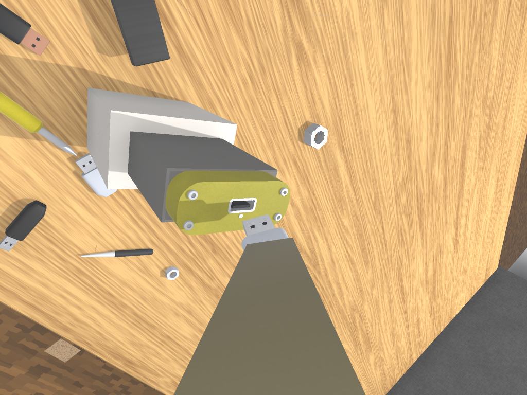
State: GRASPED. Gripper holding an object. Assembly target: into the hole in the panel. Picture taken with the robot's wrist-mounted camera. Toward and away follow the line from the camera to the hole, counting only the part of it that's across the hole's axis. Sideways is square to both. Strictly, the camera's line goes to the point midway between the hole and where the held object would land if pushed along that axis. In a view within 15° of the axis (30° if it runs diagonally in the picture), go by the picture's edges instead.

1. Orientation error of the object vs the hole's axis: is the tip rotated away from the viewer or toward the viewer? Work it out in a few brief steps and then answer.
Tip at (255, 221)
10 mm back along its center line: (262, 235)
If it were straight, that would be at (268, 231)
The difference has a component of 1.8 px toward the viewer
At about 1.64 px/mm, that's 1.8 / 1.64 = 1.1 mm
Its rear end leans asin(1.1 / 10) = 6° that way, so its tip points away from the viewer
=> Away
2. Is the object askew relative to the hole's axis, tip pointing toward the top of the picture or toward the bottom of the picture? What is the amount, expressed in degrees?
Up, 16°
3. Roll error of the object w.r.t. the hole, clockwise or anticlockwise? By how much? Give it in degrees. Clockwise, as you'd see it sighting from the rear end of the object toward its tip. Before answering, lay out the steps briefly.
Across its tip, its midline runs from (242, 224) to (268, 217)
Matched to the hole, that would run from (242, 220) to (268, 221)
So it's rolled about 23° anticlockwise
=> Anticlockwise, 23°
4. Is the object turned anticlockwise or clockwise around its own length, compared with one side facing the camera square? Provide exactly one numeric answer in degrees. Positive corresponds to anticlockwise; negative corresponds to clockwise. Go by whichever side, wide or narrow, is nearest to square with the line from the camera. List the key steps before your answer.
Across its tip, its midline runs from (242, 224) to (268, 217)
Square to the camera, that would run from (243, 226) to (268, 215)
So it's rolled about 12° clockwise
=> -12
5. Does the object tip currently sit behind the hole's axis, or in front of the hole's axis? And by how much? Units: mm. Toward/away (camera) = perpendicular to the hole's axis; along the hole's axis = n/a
Behind, 3.5 mm
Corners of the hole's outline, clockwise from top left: (231, 201), (254, 200), (252, 209), (230, 211)
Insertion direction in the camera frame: [-0.55, -0.39, 0.74]
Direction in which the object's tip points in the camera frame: [-0.29, -0.54, 0.79]
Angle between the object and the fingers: 17°
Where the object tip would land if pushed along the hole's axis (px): (244, 211)
